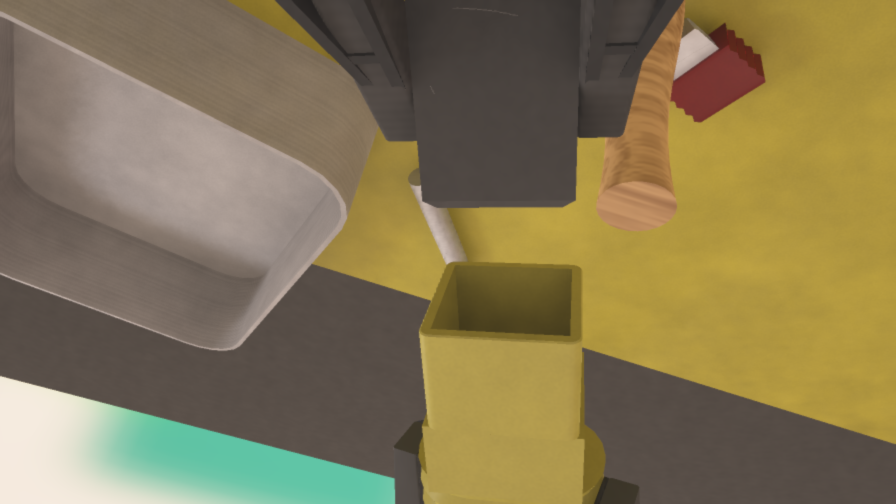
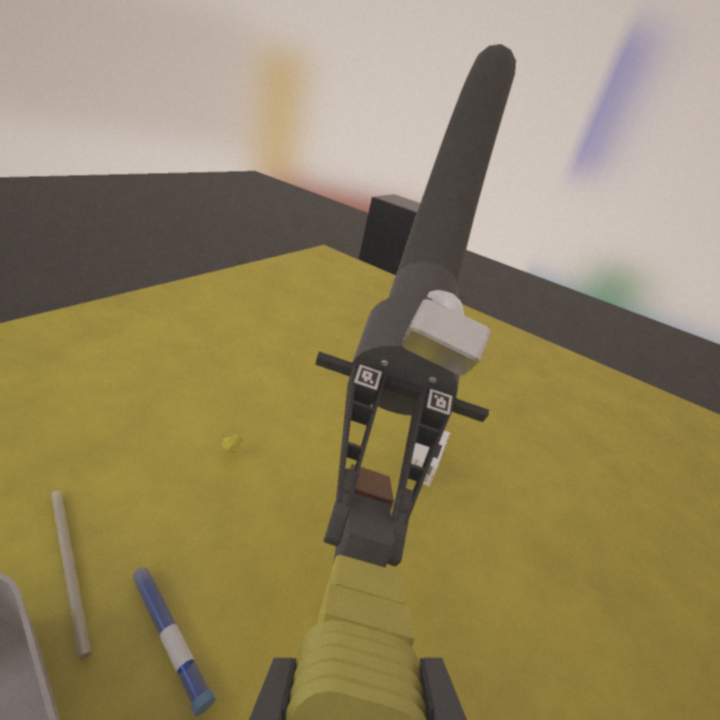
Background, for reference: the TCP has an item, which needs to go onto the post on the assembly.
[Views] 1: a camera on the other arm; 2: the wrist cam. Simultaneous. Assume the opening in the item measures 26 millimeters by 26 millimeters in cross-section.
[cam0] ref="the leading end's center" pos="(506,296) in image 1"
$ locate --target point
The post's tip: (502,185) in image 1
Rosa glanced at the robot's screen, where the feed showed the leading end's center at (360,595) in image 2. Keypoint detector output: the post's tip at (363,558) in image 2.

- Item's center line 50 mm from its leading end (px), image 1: (511,478)
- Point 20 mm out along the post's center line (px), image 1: (505,282)
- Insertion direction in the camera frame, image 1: [-0.06, -0.90, -0.42]
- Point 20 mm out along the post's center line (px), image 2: (363,580)
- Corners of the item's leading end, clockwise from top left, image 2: (336,553), (402,572), (383,636), (317,617)
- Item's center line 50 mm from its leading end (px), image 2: (358,684)
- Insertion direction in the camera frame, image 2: [0.02, -0.05, 1.00]
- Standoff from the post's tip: 25 mm
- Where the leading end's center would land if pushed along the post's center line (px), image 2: (360,565)
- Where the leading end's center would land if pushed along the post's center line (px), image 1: (503,178)
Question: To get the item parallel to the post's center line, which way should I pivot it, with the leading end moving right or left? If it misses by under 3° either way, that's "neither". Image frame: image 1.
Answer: neither
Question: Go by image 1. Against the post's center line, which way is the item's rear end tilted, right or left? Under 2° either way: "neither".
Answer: neither
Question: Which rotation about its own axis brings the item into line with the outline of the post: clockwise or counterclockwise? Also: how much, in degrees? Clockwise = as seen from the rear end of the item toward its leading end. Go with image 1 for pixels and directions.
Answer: Clockwise, 3°
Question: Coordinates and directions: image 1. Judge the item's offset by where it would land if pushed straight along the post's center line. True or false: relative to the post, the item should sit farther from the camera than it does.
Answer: False
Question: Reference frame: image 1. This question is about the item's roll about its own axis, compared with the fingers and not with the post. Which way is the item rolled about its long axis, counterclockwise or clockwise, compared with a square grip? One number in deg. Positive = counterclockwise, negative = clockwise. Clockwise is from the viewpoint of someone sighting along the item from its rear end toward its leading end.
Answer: -16
